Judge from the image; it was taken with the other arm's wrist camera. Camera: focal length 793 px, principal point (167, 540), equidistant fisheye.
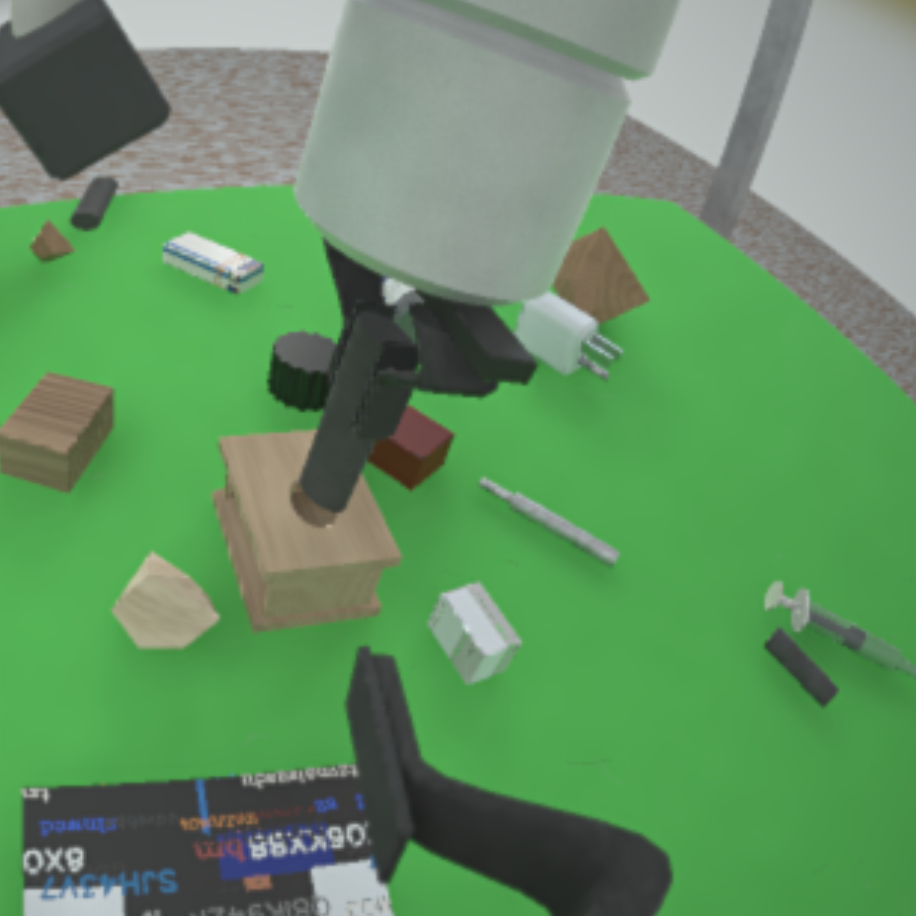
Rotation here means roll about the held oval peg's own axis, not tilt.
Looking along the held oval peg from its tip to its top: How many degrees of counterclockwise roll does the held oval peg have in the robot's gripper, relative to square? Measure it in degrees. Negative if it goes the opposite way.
-27.0
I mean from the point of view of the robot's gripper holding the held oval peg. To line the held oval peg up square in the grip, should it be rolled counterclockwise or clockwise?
Clockwise
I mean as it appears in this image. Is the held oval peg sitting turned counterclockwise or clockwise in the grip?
Counterclockwise
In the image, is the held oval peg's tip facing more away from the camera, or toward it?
Away
